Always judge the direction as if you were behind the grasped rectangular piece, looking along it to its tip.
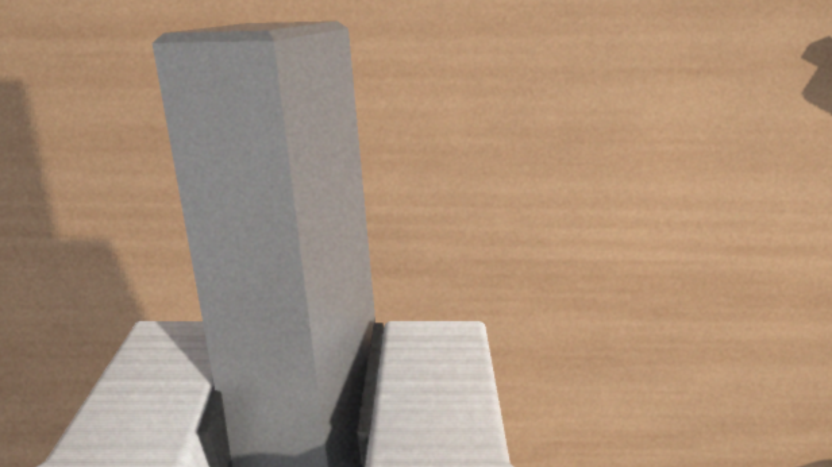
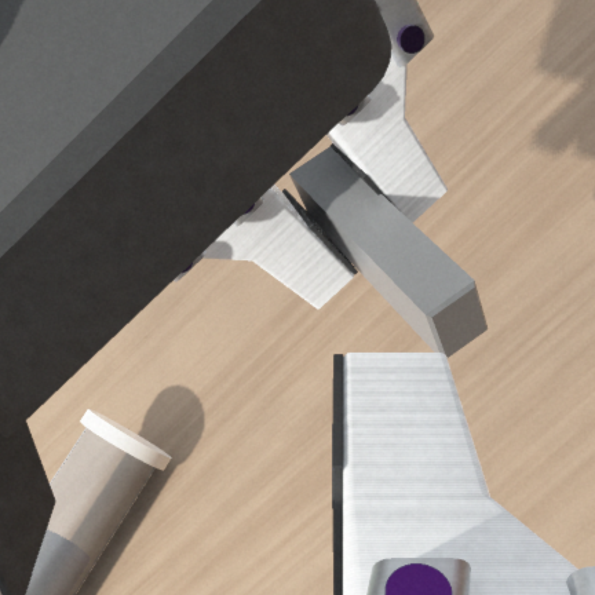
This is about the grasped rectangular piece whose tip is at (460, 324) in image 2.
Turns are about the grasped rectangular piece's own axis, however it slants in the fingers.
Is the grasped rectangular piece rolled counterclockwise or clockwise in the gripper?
counterclockwise
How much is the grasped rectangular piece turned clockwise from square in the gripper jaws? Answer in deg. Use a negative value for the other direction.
-14
